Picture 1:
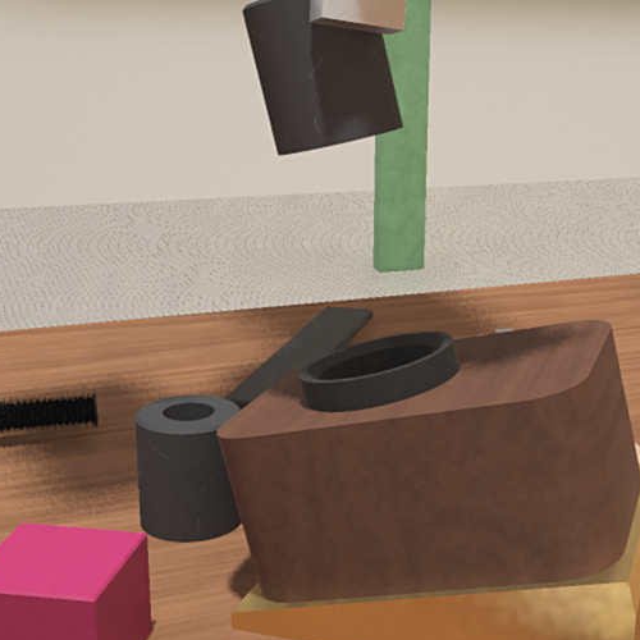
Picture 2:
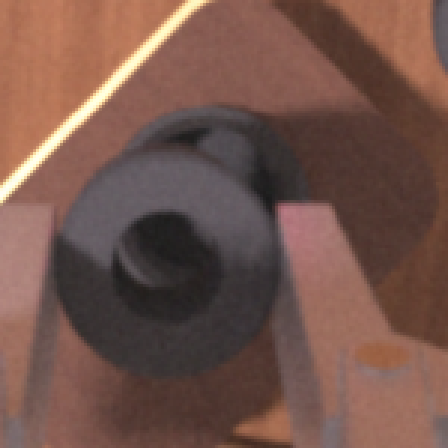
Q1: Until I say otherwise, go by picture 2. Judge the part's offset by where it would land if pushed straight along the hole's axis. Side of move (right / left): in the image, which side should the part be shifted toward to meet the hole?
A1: Right
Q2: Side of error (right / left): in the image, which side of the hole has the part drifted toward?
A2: Left
